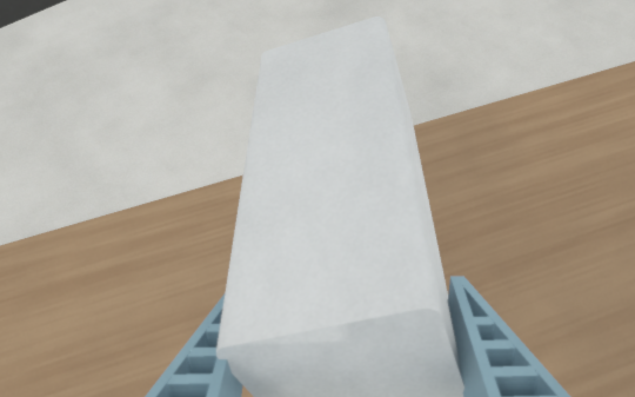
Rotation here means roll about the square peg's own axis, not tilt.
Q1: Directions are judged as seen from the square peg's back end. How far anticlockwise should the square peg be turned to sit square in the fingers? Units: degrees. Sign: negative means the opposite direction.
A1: -15.8
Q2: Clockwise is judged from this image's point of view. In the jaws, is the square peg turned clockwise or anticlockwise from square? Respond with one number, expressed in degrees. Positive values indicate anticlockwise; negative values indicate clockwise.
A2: 15.8
